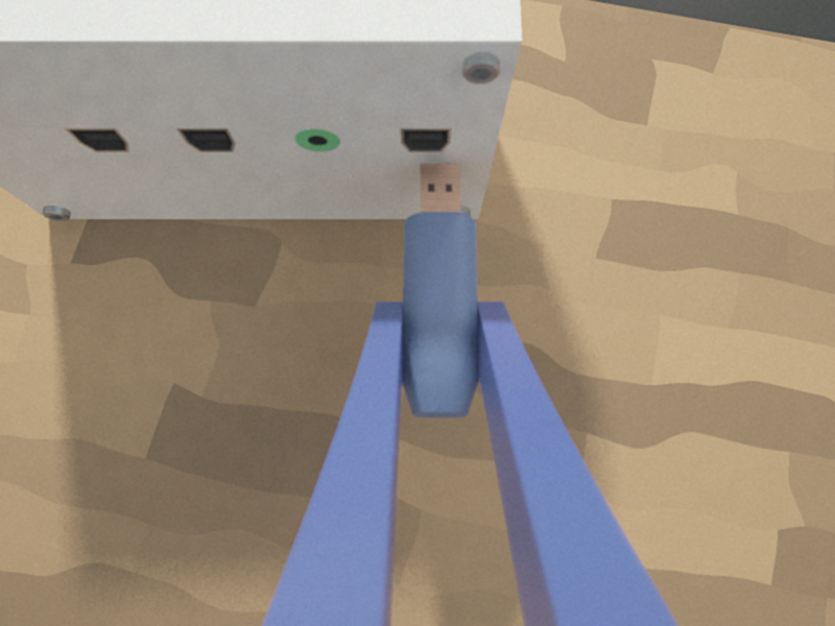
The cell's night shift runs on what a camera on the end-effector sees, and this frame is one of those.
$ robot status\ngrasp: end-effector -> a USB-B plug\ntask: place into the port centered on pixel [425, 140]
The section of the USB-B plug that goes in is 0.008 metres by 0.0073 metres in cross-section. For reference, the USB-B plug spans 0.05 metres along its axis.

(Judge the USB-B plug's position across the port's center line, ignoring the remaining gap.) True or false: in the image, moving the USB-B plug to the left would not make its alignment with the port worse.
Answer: True

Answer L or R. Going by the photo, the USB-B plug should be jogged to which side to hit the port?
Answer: L

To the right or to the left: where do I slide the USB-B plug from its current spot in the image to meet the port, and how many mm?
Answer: To the left, 2.7 mm

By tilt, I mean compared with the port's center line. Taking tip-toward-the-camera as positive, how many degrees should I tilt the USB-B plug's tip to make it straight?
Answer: 2 degrees

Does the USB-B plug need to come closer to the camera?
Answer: Yes.
